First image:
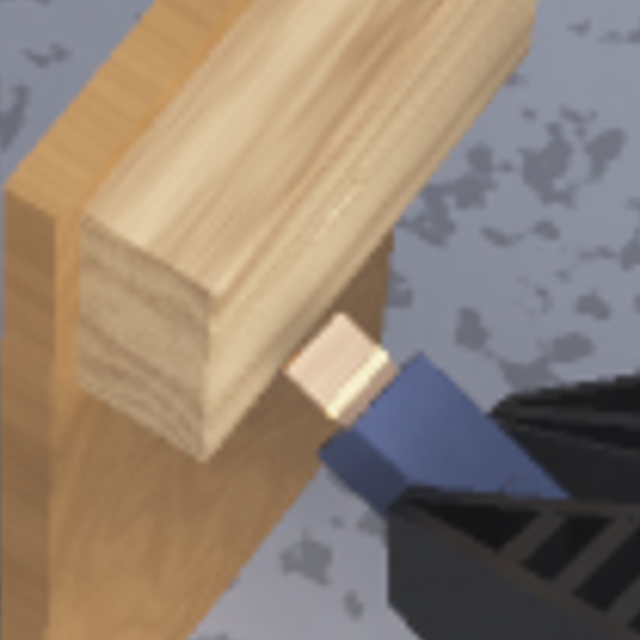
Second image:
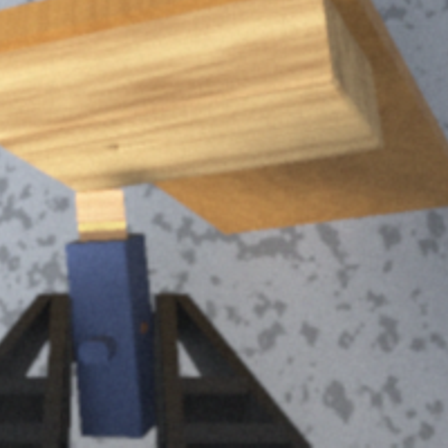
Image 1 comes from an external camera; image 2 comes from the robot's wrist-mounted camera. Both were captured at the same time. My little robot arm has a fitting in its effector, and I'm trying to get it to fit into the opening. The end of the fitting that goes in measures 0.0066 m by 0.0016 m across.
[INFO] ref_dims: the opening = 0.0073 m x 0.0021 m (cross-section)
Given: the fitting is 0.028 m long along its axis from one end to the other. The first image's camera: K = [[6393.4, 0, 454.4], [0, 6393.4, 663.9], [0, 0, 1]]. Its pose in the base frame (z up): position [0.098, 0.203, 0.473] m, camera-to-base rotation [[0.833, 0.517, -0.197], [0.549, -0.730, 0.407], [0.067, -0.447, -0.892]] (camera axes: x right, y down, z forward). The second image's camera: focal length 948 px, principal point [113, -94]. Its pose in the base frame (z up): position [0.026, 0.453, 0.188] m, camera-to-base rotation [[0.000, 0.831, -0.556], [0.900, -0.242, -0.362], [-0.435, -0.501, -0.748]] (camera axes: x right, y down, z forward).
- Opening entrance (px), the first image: [338, 204]
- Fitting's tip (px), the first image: [309, 344]
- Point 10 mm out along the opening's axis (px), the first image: [456, 275]
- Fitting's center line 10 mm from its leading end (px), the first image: [409, 443]
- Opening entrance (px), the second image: [134, 144]
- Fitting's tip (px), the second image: [101, 190]
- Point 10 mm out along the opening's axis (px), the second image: [135, 227]
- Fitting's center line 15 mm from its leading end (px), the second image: [112, 314]
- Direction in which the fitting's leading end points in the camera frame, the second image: [-0.10, -0.97, 0.22]
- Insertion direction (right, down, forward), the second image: [0.00, -0.83, 0.56]
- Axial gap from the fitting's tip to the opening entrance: 2.9 mm
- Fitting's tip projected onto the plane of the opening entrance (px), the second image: [101, 168]
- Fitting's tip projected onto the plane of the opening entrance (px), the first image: [274, 323]
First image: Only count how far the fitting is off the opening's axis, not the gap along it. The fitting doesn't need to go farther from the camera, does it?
No, it doesn't.
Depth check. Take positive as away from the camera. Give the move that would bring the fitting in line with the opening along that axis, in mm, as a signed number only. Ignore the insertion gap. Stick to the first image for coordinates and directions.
-2.0
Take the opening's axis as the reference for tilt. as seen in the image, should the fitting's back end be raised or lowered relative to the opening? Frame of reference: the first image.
it should be raised.
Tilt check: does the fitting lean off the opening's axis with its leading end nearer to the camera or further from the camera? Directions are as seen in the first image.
Nearer
